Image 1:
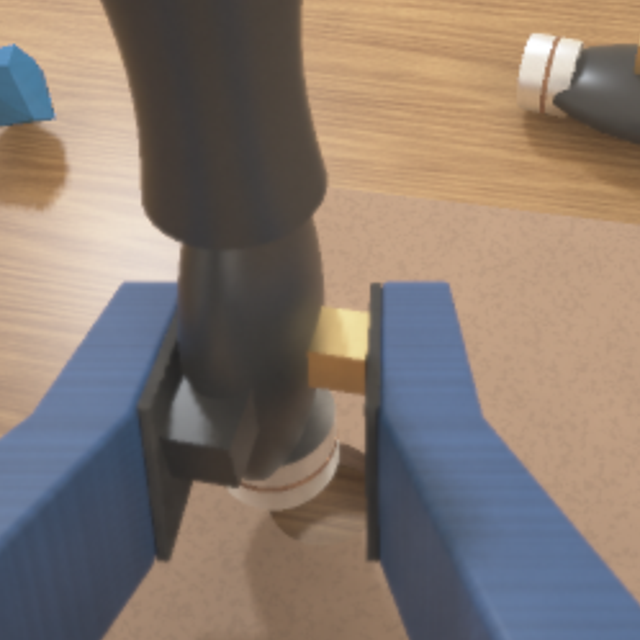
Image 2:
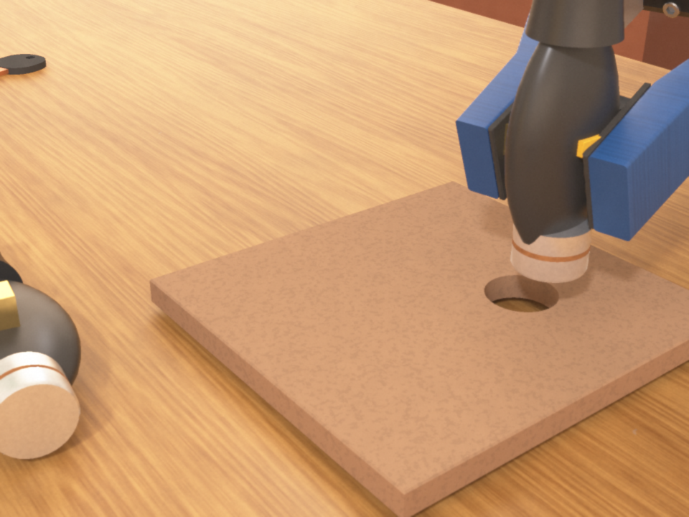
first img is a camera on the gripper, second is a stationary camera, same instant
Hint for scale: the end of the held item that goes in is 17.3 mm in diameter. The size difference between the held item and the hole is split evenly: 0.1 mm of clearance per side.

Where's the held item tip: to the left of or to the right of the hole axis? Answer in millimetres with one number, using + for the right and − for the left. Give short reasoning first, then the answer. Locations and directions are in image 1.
Lower end at [279, 458], hole at [324, 491]
Gap along the axis ≈ 9.6 mm
Pushed straight in, it lands at [284, 493]
Its miss has a component of 39.9 px to the left
Scale that way ≈ 6.67 px/mm
Offset = 39.9 / 6.67 = 6.0 mm
Answer: -6.0
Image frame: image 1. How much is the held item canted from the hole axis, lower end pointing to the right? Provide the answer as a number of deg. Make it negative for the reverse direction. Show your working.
Lower end at [279, 458]
50 mm back along its center line: [238, 205]
If it were straight, that would be at [236, 206]
The difference has a component of 2.4 px to the right
At about 9.32 px/mm, that's 2.4 / 9.32 = 0.3 mm
Its top leans asin(0.3 / 50) = 0° that way
Answer: 0
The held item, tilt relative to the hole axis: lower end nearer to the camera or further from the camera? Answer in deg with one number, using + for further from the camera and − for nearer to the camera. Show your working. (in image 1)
If it were straight, the held item would be seen about 33° from end-on
It's seen about 33° from end-on
Its top leans 33 - 33 = 0°
Answer: 0
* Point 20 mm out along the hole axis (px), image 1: [316, 415]
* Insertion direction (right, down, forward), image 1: [0.01, 0.71, 0.70]
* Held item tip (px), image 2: [548, 265]
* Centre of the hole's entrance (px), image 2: [521, 293]
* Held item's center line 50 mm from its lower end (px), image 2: [572, 49]
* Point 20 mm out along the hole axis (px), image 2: [529, 216]
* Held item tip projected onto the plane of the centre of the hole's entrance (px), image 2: [544, 301]
